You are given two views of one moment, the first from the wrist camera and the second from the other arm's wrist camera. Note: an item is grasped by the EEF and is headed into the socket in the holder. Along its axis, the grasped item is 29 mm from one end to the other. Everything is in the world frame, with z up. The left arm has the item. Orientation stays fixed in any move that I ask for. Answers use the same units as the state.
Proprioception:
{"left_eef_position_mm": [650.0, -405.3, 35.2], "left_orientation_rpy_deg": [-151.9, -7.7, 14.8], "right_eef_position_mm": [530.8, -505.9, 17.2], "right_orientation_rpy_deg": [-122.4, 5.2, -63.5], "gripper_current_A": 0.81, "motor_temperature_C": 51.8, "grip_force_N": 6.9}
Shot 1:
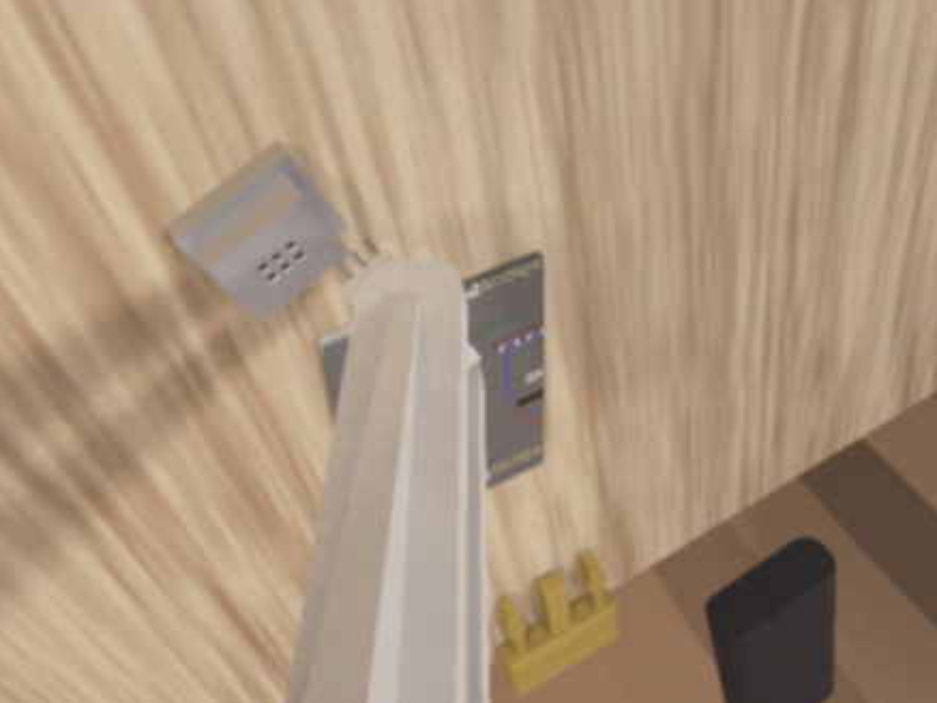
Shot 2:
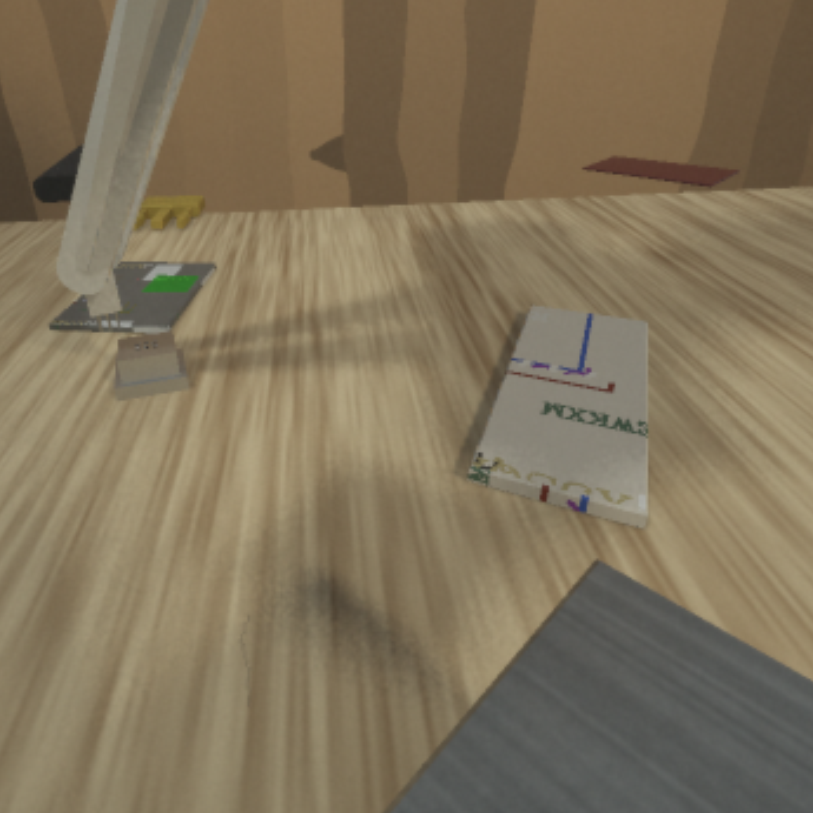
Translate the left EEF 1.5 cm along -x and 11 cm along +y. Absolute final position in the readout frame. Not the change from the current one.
[635.0, -295.3, 35.2]

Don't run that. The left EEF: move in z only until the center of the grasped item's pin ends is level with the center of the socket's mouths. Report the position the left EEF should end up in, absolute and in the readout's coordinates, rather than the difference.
[650.0, -405.3, 29.2]
